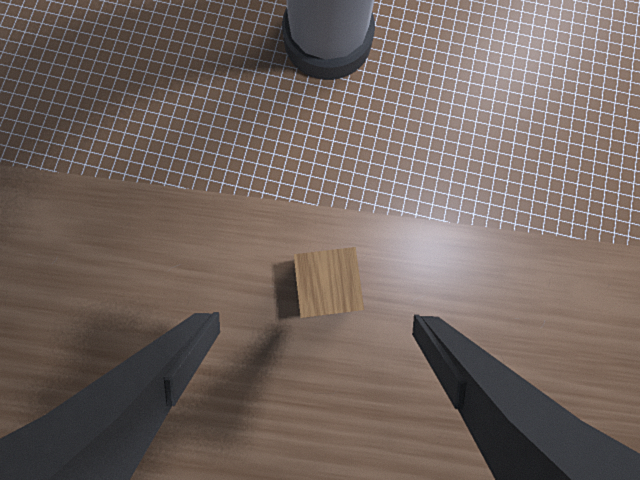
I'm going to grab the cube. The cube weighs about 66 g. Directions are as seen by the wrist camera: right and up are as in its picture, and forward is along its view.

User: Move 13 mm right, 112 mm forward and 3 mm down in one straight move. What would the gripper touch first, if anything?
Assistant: Nothing

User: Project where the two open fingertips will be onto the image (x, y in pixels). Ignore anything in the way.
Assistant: (284, 286) and (384, 287)

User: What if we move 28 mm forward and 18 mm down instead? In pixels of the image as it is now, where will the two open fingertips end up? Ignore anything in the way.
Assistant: (238, 343) and (395, 345)

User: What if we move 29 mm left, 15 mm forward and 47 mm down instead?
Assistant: (166, 416) and (338, 418)

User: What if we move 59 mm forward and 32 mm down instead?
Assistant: (252, 349) and (382, 351)

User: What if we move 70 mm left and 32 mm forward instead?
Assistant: (104, 305) and (257, 307)
